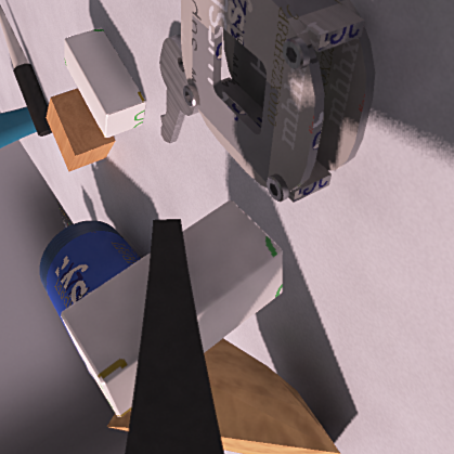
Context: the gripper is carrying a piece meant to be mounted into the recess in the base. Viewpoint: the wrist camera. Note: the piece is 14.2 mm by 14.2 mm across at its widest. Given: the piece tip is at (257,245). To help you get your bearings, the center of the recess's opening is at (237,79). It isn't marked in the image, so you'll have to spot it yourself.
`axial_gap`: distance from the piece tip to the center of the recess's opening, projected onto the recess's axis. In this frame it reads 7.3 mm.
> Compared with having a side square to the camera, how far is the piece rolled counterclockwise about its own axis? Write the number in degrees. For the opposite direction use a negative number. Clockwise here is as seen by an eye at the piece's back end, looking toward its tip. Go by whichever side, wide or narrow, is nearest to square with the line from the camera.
+27
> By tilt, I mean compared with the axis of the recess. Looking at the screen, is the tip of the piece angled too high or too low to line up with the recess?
Too high
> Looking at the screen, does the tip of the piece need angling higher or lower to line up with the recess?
Lower
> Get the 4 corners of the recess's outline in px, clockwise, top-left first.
(214,20), (267,66), (260,139), (212,90)
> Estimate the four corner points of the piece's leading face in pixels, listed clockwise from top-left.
(231,199), (282,249), (282,290), (235,241)
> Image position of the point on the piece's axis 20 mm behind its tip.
(165,311)
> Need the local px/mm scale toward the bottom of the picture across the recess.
5.4
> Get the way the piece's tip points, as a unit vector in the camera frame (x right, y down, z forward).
[0.80, -0.46, 0.38]
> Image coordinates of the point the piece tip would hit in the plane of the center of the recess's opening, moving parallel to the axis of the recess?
(289,228)
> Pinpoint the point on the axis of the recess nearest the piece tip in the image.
(203,92)
